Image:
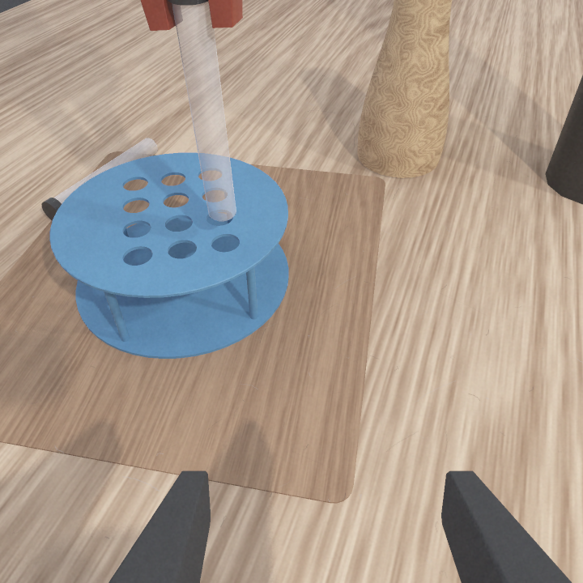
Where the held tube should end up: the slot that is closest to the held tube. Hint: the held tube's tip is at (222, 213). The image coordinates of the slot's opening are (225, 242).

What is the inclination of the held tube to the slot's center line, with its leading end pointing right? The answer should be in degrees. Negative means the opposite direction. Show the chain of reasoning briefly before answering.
Leading end at (222, 213)
50 mm back along its center line: (210, 128)
If it were straight, that would be at (212, 126)
The difference has a component of 2.5 px left
At about 2.17 px/mm, that's 2.5 / 2.17 = 1.2 mm
Its top leans asin(1.2 / 50) = 1° that way, so its leading end points right
So: 1
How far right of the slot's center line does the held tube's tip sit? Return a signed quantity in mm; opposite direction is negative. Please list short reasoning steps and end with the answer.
Leading end at (222, 213), slot at (225, 242)
Gap along the axis ≈ 19.3 mm
Pushed straight in, it lands at (226, 241)
Its miss has a component of 0.8 px right
Scale that way ≈ 1.8 px/mm
Offset = 0.8 / 1.8 = 0.4 mm
So: 0.4
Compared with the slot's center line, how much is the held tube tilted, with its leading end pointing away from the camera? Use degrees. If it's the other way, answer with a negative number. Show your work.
Leading end at (222, 213)
50 mm back along its center line: (210, 128)
If it were straight, that would be at (212, 126)
The difference has a component of 2.4 px toward the camera
At about 1.03 px/mm, that's 2.4 / 1.03 = 2.3 mm
Its top leans asin(2.3 / 50) = 3° that way, so its leading end points away from the camera
So: 3
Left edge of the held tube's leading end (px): (210, 214)
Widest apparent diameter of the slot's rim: 29 px
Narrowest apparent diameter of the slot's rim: 18 px
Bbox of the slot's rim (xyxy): [211, 233, 239, 252]
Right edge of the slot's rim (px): (239, 241)
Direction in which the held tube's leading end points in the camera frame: [0.02, 0.67, 0.74]
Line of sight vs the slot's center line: 51°
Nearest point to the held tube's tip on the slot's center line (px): (222, 214)
